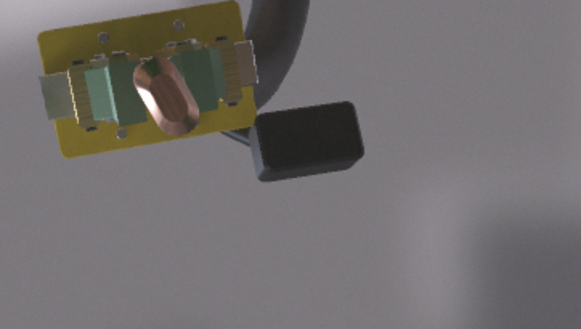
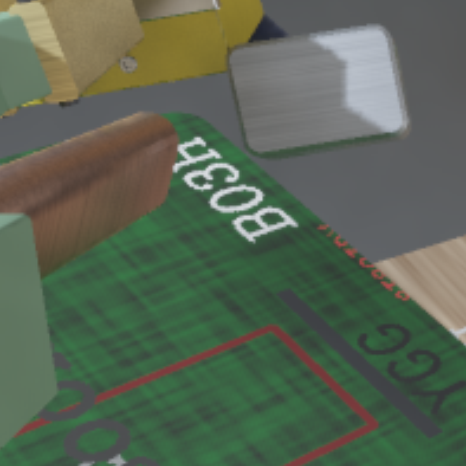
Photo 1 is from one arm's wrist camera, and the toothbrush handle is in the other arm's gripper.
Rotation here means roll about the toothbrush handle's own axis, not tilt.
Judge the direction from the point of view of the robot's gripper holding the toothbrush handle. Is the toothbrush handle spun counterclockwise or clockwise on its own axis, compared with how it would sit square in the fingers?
clockwise
